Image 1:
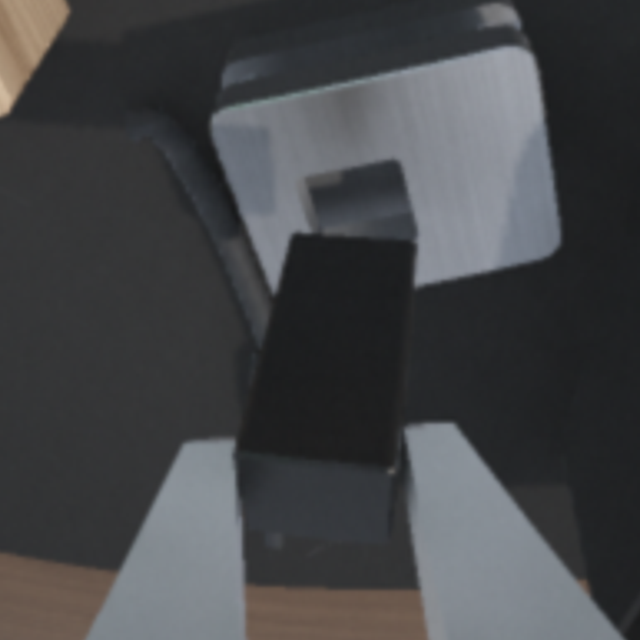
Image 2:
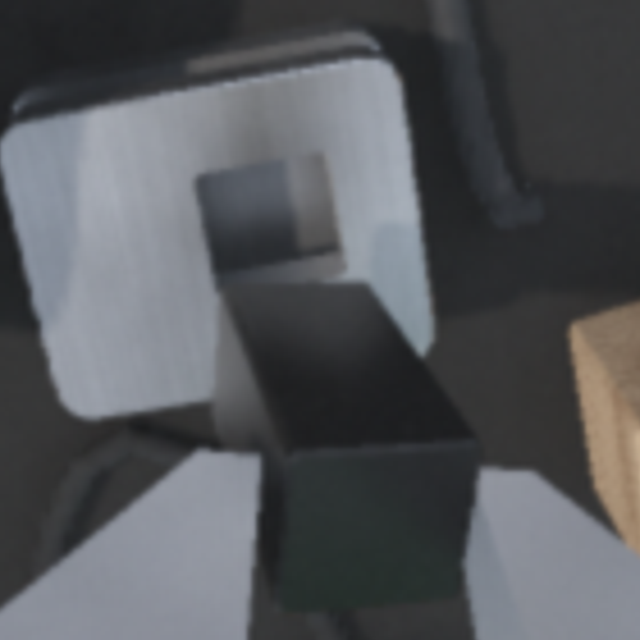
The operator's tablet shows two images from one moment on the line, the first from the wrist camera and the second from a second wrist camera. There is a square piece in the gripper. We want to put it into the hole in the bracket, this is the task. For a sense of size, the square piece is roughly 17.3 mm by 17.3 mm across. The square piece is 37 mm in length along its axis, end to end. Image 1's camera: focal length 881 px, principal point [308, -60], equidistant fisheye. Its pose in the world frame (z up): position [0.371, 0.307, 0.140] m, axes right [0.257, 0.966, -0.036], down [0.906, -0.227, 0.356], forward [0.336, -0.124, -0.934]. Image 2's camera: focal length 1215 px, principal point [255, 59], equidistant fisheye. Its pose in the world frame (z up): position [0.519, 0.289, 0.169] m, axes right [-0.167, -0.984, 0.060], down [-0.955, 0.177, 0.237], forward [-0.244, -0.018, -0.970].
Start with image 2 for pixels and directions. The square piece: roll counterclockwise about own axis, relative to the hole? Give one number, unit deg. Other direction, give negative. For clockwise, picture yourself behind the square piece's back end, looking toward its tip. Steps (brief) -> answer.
Across its tip, its midline runs from [219, 352] to [360, 348]
Matched to the hole, that would run from [220, 367] to [360, 334]
So it's rolled about 13° clockwise
So: -13
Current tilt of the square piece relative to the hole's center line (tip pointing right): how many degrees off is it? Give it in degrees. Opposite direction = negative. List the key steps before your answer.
Tip at [290, 351]
30 mm back along its center line: [358, 490]
If it were straight, that would be at [319, 500]
The difference has a component of 40.4 px right
At about 11.02 px/mm, that's 40.4 / 11.02 = 3.7 mm
Its back end leans asin(3.7 / 30) = 7° that way, so its tip points left
So: -7
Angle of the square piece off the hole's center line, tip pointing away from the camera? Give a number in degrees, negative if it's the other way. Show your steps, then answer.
Tip at [290, 351]
30 mm back along its center line: [358, 490]
If it were straight, that would be at [319, 500]
The difference has a component of 0.9 px towards the camera
At about 8.82 px/mm, that's 0.9 / 8.82 = 0.1 mm
Its back end leans asin(0.1 / 30) = 0° that way
So: 0
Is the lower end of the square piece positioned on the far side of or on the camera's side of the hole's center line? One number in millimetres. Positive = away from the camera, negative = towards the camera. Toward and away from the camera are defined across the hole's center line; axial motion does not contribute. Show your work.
Image 2: tip at [290, 351], hole at [271, 226]
Image 1: tip at [353, 279], hole at [358, 210]
Let g be the gap along the axis, d the offset away from image 2's camera, and s the offset to the right in image 2
s ≈ -0.6 mm
In image 2 it looks 14.3 mm out along the axis: 0.37 g + 0.93 d = 14.3
In image 1 it looks 9.8 mm out along the axis: 0.62 g - 0.76 d + 0.18 s = 9.8
Solving: g = 23.4 mm, d = 6.1 mm
So: 6.1
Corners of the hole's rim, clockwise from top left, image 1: [292, 178], [399, 157], [420, 239], [319, 258]
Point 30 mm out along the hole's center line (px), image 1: [360, 341]
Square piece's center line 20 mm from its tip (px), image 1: [335, 389]
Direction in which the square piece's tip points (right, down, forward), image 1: [0.15, -0.39, 0.91]
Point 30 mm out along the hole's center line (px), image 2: [292, 329]
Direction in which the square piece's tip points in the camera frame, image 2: [-0.18, -0.21, 0.96]
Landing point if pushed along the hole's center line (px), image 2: [275, 268]
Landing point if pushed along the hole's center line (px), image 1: [352, 181]
